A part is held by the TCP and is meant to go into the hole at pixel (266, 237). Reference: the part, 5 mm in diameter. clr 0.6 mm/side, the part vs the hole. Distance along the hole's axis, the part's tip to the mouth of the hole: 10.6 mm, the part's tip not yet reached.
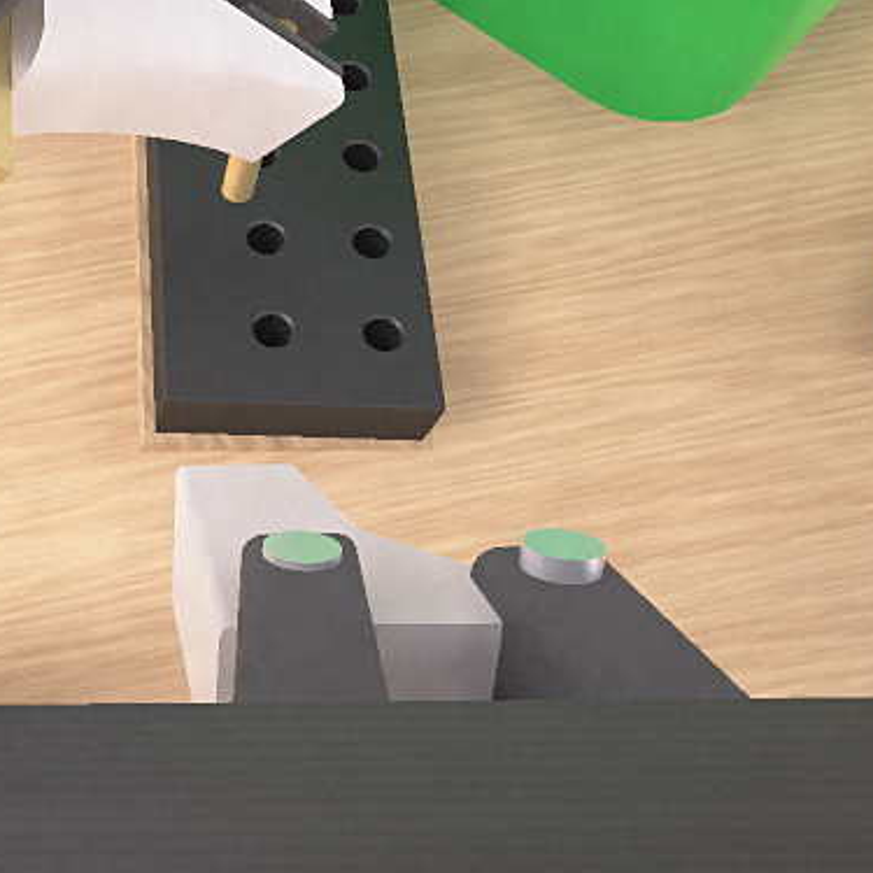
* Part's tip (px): [237, 190]
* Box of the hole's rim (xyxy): [247, 222, 284, 252]
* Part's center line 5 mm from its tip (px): [242, 168]
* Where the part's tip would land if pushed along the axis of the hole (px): [224, 230]
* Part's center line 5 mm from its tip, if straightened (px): [243, 170]
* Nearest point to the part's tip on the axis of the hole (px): [280, 197]
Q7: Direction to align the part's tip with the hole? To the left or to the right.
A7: Right
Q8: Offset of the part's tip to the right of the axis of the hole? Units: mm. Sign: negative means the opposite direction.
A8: -7.0
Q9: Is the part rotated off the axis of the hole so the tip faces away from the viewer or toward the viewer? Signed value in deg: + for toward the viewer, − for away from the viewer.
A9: 4
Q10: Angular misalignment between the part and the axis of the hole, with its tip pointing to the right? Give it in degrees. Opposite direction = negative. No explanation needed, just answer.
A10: 2
